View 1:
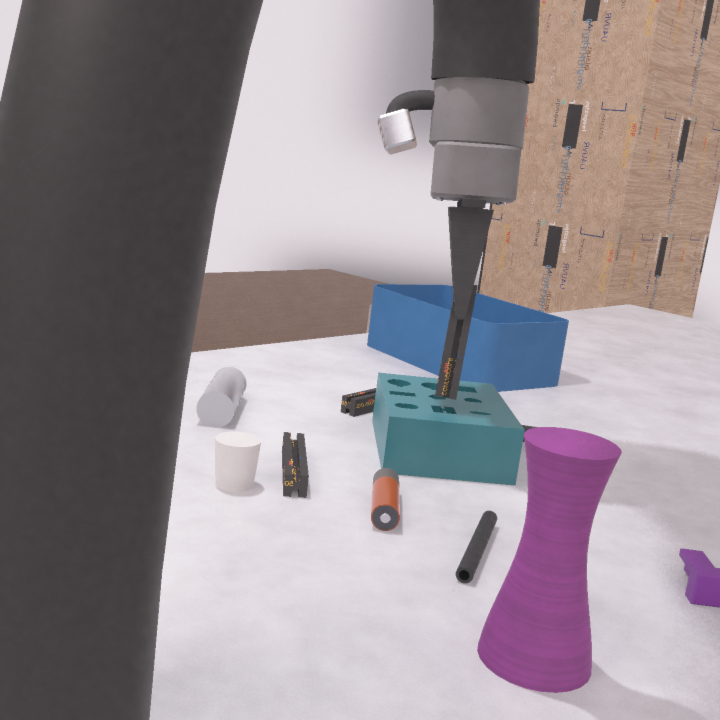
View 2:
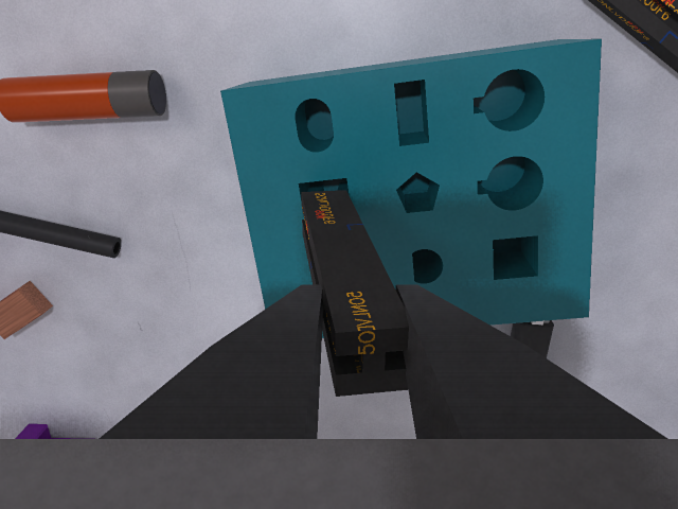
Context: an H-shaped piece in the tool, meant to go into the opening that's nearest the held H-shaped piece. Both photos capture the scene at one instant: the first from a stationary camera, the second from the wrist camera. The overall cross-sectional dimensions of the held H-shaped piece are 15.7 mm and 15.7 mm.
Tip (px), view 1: (445, 397)
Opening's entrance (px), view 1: (443, 409)
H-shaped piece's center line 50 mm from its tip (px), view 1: (457, 332)
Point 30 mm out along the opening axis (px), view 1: (448, 371)
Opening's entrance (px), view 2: (325, 204)
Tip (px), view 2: (324, 212)
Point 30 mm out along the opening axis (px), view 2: (316, 231)
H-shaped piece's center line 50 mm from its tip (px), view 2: (345, 277)
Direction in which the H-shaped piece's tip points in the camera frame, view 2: [-0.14, -0.42, 0.90]
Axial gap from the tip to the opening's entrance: 10 mm
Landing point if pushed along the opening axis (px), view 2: (326, 204)
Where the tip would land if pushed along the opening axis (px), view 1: (443, 409)

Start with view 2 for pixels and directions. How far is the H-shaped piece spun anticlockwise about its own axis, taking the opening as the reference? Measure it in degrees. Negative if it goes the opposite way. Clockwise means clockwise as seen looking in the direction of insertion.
-7

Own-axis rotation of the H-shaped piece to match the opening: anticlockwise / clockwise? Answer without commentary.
Anticlockwise

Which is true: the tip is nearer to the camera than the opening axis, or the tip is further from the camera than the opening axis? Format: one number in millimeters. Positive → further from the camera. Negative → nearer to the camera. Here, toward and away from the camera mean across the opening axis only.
0

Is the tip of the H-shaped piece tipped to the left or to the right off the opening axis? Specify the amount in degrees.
Left, 13°

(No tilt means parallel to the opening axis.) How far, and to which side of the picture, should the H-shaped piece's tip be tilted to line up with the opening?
13° to the right

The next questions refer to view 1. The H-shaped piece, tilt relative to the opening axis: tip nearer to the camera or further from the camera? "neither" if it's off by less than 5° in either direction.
Nearer

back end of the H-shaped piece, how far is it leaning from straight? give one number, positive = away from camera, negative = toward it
+12°
